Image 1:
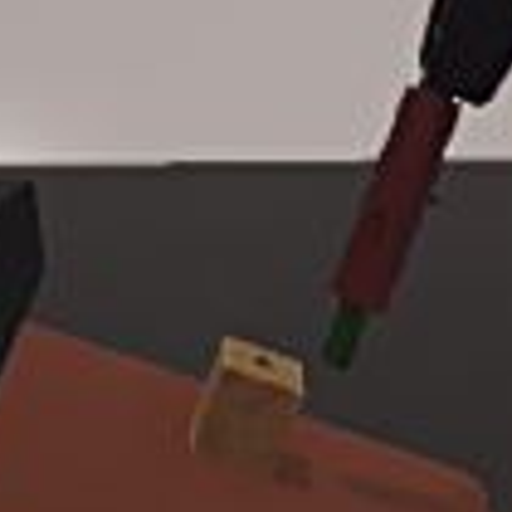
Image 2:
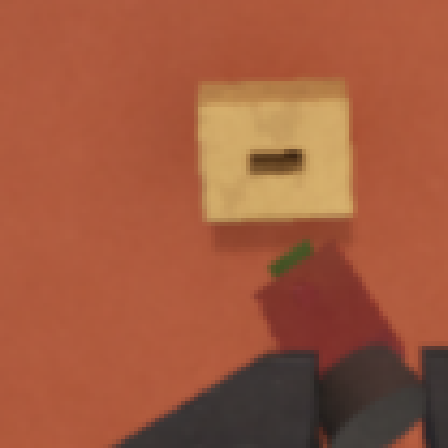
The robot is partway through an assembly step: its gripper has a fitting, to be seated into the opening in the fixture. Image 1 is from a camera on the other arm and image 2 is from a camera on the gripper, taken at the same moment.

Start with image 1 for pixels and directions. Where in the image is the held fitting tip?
(333, 365)
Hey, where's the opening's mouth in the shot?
(265, 363)
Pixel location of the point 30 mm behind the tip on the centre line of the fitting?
(421, 129)
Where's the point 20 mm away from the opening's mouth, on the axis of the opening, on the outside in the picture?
(326, 207)
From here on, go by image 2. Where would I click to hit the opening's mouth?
(275, 162)
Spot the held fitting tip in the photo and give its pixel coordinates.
(291, 258)
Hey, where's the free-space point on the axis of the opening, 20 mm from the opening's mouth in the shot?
(277, 215)
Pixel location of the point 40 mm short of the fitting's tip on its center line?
(364, 394)
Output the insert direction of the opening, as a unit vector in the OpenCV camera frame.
[-0.07, -0.36, 0.93]
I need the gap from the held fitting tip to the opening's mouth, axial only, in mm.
2.2 mm
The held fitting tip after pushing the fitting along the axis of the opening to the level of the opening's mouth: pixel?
(291, 252)
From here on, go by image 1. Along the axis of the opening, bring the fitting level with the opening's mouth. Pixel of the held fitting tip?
(326, 382)
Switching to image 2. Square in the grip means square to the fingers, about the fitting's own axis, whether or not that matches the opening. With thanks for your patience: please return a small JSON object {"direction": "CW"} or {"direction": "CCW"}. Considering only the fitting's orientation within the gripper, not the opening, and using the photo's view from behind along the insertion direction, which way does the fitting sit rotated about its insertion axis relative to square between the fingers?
{"direction": "CCW"}
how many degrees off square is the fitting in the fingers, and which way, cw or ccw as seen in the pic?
31.5° ccw
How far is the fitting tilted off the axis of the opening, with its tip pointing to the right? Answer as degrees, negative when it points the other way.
-6.4
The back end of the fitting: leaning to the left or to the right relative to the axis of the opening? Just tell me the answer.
Right
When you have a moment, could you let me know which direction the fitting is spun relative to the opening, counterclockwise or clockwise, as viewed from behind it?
Counterclockwise
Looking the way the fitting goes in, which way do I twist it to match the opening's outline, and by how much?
Clockwise, 31.5°
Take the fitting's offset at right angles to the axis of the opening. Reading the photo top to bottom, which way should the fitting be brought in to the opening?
Toward the top
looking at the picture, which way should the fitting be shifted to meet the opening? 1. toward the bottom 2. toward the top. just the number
2
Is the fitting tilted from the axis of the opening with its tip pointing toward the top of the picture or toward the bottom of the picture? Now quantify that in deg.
Down, 0.5°
